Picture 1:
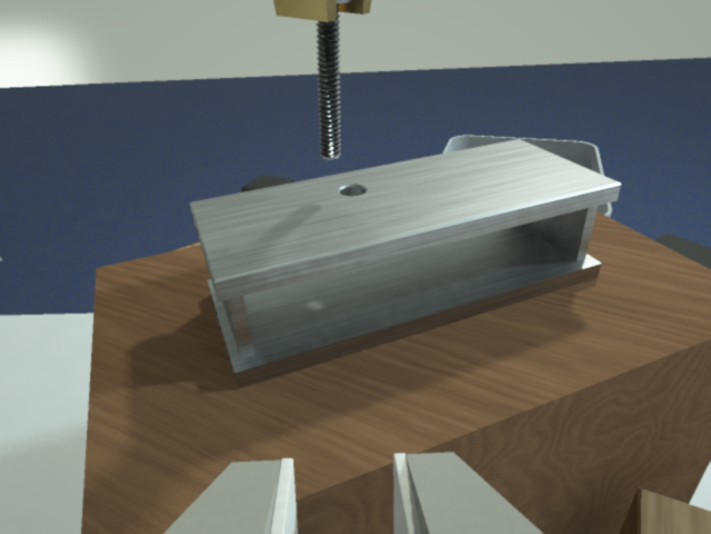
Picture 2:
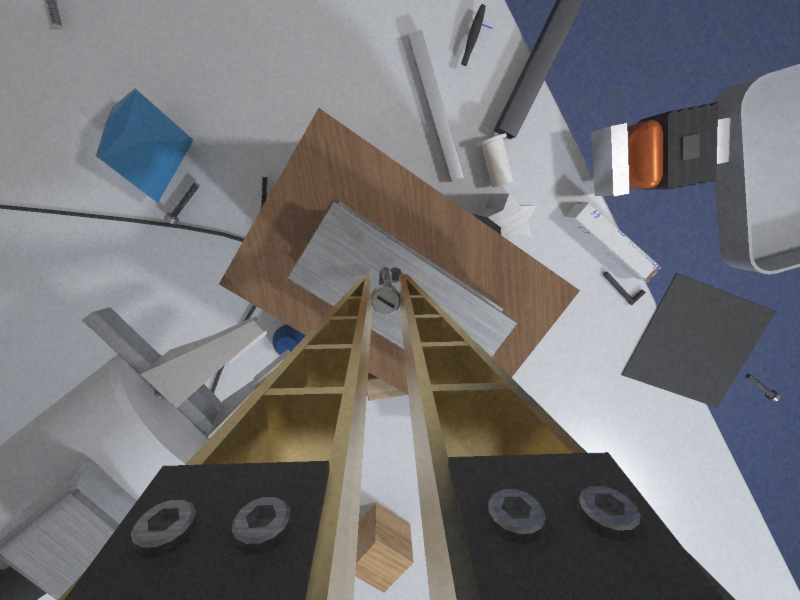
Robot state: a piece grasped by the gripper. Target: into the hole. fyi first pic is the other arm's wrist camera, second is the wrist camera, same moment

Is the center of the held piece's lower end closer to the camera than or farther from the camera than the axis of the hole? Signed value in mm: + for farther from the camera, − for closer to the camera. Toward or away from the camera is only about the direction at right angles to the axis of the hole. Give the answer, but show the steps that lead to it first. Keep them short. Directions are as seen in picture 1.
Tip at [330, 155], hole at [352, 190]
Gap along the axis ≈ 9.4 mm
Pushed straight in, it lands at [332, 193]
Its miss has a component of 2.2 px closer to the camera
Scale that way ≈ 1.65 px/mm
Offset = 2.2 / 1.65 = 1.3 mm
Final answer: -1.3
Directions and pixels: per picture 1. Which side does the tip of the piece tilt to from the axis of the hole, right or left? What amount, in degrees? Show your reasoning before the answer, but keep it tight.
Tip at [330, 155]
20 mm back along its center line: [328, 65]
If it were straight, that would be at [323, 64]
The difference has a component of 5.0 px right
At about 4.74 px/mm, that's 5.0 / 4.74 = 1.1 mm
Its tail end leans asin(1.1 / 20) = 3° that way, so its tip points left
Final answer: 3° left
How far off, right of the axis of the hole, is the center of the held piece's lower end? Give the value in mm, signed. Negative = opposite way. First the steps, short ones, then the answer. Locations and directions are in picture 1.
Tip at [330, 155], hole at [352, 190]
Gap along the axis ≈ 9.4 mm
Pushed straight in, it lands at [332, 193]
Its miss has a component of 19.9 px left
Scale that way ≈ 4.1 px/mm
Offset = 19.9 / 4.1 = 4.9 mm
Final answer: -4.9
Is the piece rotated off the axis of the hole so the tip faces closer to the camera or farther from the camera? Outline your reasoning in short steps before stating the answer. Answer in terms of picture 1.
Tip at [330, 155]
20 mm back along its center line: [328, 65]
If it were straight, that would be at [323, 64]
The difference has a component of 0.7 px closer to the camera
At about 0.9 px/mm, that's 0.7 / 0.9 = 0.8 mm
Its tail end leans asin(0.8 / 20) = 2° that way, so its tip points farther from the camera
Final answer: farther
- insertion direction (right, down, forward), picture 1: [0.04, 0.85, 0.53]
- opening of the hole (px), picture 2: [394, 275]
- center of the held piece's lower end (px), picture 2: [385, 272]
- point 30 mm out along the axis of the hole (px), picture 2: [396, 291]
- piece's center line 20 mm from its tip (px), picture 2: [385, 286]
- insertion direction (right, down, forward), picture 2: [-0.03, -0.25, 0.97]
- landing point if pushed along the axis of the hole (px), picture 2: [385, 268]
